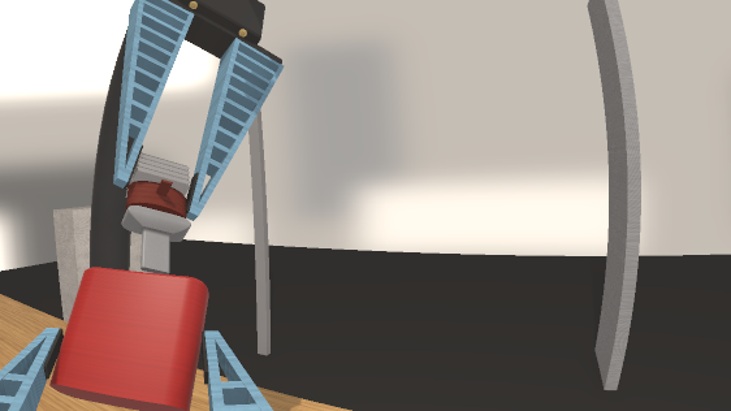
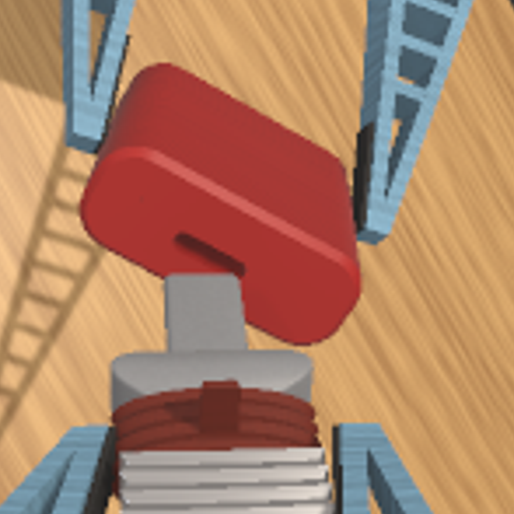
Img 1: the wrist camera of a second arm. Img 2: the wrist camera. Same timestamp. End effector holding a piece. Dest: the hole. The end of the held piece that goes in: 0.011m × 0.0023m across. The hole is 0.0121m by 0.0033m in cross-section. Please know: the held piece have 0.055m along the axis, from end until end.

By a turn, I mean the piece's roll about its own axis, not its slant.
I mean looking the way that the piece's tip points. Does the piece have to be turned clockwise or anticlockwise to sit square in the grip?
Anticlockwise
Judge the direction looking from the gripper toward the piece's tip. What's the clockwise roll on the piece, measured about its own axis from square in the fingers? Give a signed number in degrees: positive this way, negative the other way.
7
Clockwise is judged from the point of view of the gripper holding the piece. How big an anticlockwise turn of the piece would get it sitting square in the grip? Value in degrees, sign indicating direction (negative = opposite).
7
